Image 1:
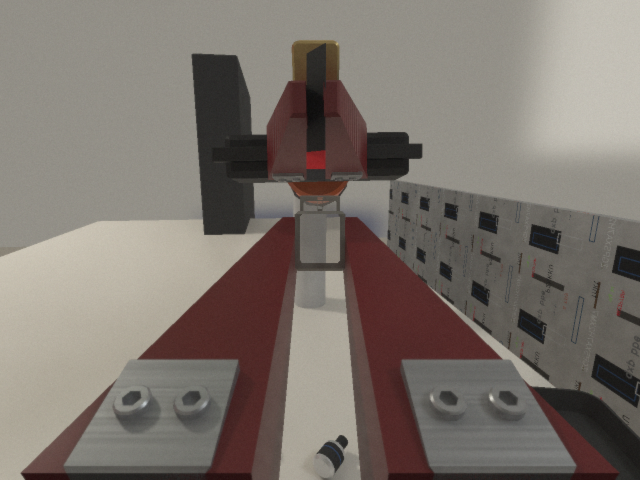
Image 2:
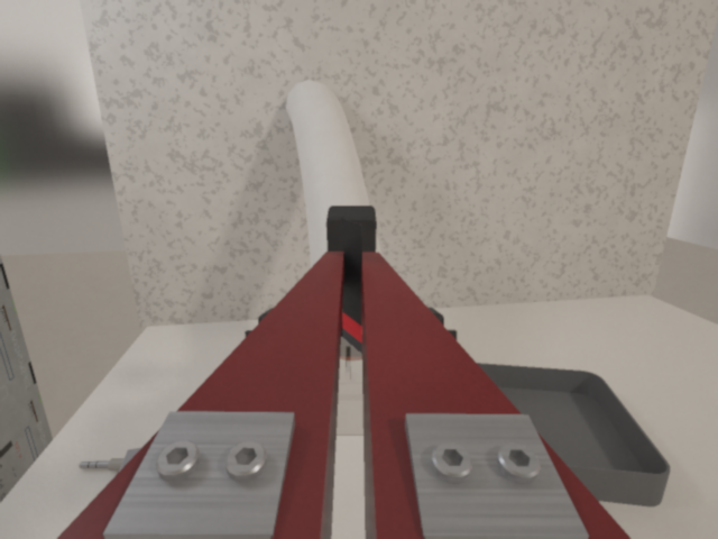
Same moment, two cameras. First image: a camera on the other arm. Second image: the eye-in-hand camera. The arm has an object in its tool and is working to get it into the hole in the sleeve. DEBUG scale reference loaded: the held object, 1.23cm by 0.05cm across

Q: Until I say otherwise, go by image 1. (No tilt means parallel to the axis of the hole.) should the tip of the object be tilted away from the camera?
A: no

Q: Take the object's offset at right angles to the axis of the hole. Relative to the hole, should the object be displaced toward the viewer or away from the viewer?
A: Toward the viewer

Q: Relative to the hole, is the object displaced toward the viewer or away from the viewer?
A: Away from the viewer

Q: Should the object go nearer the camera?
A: Yes

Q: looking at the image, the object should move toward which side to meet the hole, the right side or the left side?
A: the right side

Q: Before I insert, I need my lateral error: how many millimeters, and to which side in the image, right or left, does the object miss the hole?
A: 1.6 mm, left

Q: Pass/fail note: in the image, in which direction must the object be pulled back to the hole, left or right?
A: Right
